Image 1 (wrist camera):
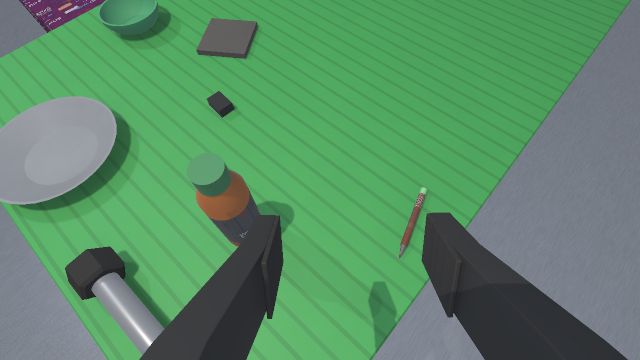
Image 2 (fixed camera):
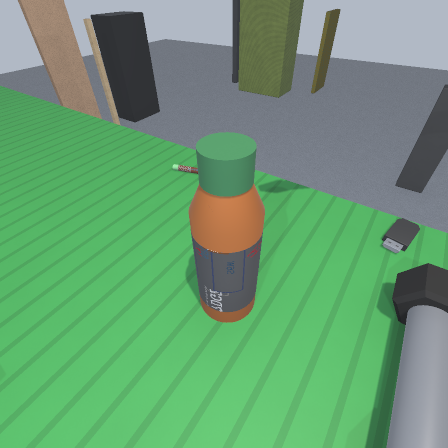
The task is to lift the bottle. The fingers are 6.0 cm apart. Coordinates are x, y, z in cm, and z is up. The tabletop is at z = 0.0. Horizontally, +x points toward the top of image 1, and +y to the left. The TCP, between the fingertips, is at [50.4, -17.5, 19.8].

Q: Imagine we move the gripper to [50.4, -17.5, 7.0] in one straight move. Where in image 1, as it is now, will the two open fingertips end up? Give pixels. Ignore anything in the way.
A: [303, 291] and [381, 291]

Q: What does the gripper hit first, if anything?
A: Nothing

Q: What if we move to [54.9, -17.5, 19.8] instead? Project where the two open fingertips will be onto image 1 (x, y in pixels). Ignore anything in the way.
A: [286, 151] and [409, 149]

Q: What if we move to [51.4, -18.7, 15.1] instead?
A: [316, 249] and [422, 248]

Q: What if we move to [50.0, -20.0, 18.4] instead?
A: [341, 257] and [474, 256]

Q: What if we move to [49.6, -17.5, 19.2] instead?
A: [283, 263] and [424, 261]

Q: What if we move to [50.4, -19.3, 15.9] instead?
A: [326, 262] and [440, 260]

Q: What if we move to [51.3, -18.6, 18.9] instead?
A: [309, 226] and [440, 224]

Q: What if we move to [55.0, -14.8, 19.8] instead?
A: [233, 150] and [354, 147]

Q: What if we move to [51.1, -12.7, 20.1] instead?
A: [171, 222] and [310, 220]
